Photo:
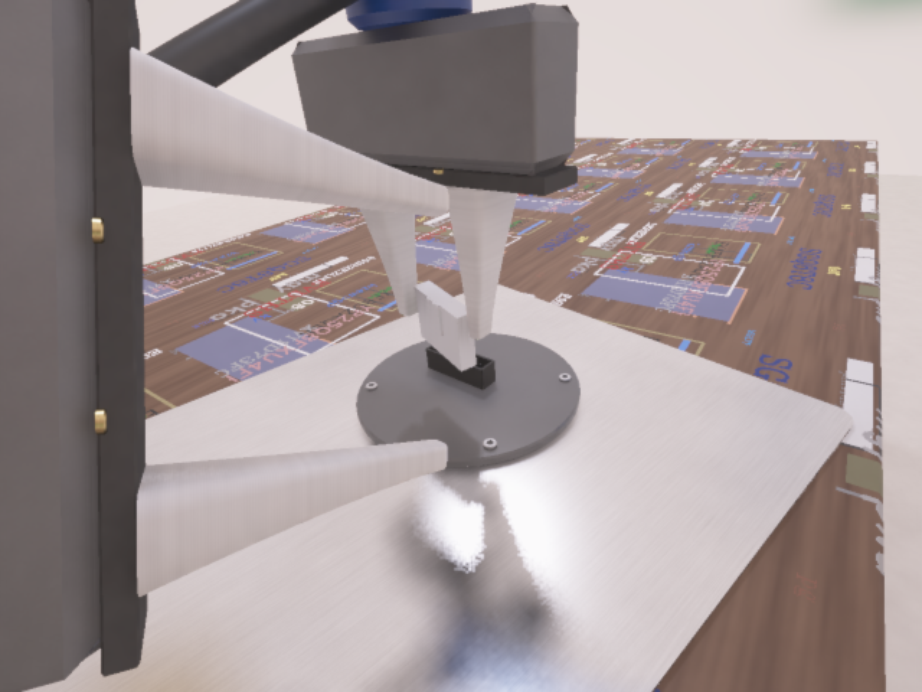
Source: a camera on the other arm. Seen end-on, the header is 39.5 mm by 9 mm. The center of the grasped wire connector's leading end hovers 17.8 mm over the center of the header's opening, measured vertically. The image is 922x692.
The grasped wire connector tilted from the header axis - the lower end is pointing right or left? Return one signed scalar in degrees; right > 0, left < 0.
0
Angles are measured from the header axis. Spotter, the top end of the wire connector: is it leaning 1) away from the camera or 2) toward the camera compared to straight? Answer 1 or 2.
2
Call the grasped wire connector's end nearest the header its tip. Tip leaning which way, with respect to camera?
Away from the camera.
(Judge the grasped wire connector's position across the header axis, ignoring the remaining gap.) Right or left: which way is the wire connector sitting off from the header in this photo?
left
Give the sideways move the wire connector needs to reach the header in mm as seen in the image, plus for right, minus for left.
+5.9 mm
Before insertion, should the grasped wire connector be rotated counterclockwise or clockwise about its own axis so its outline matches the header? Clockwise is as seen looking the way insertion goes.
Counterclockwise
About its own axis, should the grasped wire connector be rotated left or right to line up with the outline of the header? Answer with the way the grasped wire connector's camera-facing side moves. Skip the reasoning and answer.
Right
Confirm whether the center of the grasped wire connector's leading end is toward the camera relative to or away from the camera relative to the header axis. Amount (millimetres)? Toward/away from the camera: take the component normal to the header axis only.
25.3 mm toward
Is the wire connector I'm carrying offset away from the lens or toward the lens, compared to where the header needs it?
It's offset toward the lens.
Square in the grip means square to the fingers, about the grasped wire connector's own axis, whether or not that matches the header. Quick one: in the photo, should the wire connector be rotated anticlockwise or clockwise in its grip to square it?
It should be rotated anticlockwise in its grip.
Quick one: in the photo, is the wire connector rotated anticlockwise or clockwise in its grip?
It's rotated clockwise in its grip.
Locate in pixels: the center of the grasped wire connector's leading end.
(447, 350)
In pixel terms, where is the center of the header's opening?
(459, 354)
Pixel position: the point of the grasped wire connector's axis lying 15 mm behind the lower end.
(444, 324)
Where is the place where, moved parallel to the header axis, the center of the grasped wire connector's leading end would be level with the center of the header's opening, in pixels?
(450, 379)
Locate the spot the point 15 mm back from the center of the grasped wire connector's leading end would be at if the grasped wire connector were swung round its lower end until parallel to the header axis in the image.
(444, 323)
